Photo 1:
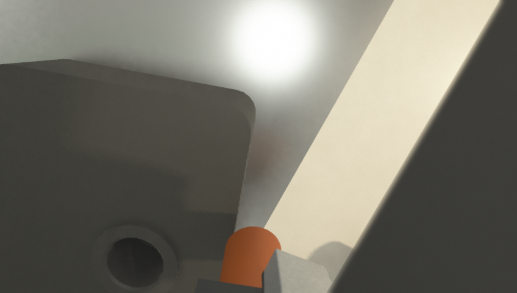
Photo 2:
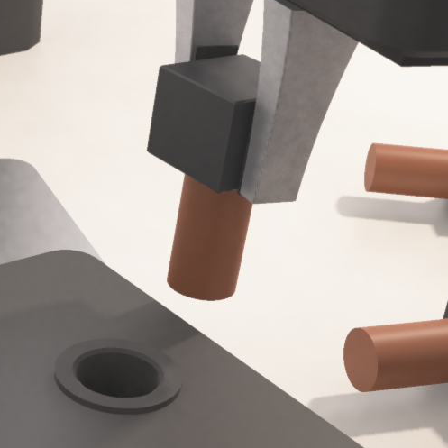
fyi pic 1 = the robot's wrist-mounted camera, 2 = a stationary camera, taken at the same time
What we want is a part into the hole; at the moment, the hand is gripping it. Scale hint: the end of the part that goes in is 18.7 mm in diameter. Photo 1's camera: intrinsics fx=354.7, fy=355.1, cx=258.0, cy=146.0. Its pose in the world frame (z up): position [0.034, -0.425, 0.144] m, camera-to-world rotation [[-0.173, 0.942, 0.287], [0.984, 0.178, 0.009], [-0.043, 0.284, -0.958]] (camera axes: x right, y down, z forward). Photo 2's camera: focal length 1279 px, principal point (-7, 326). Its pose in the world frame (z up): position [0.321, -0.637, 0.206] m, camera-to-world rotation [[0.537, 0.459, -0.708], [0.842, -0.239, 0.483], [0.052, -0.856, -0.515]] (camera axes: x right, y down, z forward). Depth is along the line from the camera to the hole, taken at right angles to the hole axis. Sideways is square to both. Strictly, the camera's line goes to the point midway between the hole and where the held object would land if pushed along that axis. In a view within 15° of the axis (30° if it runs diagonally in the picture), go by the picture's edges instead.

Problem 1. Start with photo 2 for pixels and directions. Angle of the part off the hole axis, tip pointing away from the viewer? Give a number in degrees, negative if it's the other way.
-1
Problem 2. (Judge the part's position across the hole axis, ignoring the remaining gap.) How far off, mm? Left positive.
-18 mm
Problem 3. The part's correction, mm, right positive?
-18 mm
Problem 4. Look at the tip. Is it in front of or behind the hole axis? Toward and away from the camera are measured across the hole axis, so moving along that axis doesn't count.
behind
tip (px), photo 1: (253, 251)
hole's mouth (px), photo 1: (134, 264)
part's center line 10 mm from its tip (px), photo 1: (252, 270)
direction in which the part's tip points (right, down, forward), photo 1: [0.01, -0.29, 0.96]
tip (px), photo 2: (201, 284)
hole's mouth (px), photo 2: (118, 371)
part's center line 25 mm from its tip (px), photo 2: (216, 199)
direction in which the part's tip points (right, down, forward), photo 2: [-0.08, 0.86, 0.50]
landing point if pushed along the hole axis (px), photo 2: (198, 302)
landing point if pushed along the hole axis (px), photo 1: (254, 242)
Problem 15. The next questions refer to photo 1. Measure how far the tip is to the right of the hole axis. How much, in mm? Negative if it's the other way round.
37
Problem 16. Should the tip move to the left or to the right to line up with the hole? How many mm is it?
37 mm left
